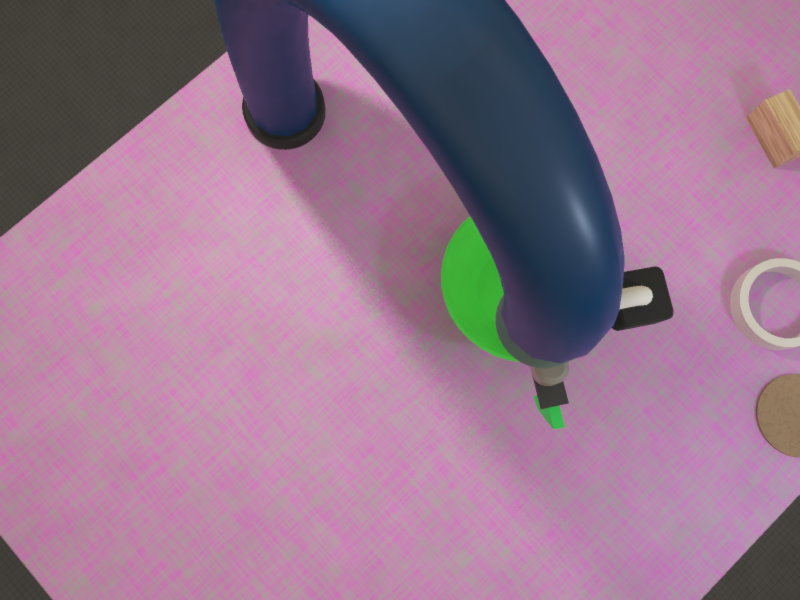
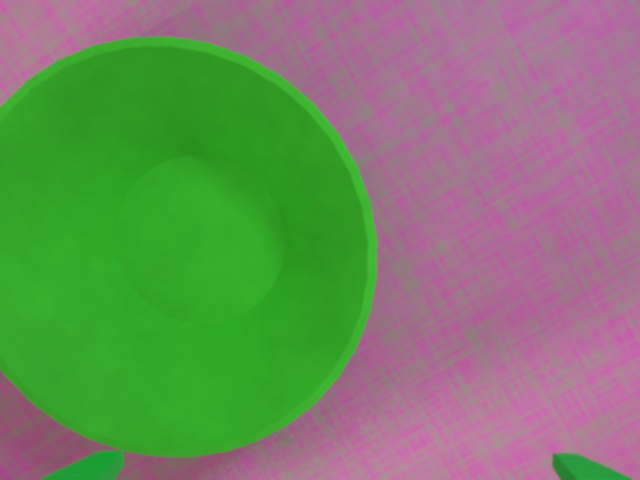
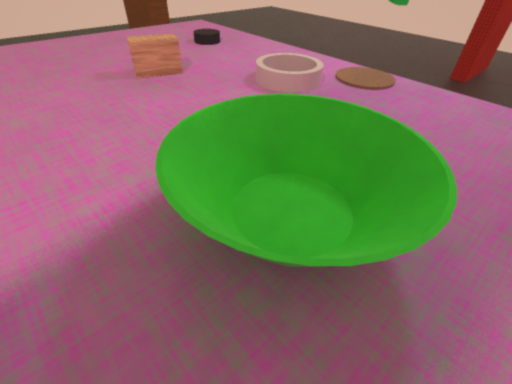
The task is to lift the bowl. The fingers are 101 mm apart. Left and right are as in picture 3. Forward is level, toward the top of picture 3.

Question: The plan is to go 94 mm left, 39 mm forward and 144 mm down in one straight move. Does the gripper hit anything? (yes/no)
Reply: yes
